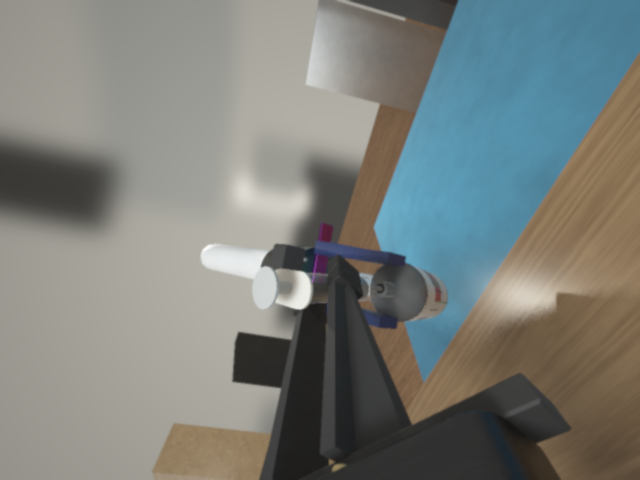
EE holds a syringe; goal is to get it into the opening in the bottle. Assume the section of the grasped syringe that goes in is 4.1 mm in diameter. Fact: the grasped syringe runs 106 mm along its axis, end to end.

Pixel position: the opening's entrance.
(379, 288)
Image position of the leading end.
(380, 288)
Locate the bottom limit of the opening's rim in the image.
(379, 293)
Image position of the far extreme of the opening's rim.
(375, 287)
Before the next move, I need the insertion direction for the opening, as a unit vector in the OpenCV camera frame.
[0.58, 0.21, 0.79]
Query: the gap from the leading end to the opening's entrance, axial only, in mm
3
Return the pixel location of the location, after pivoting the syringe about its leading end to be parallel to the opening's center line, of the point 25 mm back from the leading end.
(366, 286)
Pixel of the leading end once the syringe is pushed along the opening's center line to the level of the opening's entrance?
(381, 289)
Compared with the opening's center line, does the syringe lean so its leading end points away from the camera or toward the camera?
toward
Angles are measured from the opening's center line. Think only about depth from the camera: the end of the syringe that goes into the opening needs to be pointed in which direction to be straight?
Away from the camera
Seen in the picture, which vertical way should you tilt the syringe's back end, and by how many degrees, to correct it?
Up, 4°
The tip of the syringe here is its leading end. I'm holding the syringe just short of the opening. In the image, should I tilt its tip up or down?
Down
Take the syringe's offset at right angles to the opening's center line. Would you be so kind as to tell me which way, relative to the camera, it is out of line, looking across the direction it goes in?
Toward the camera
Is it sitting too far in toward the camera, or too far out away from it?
Too far in toward the camera
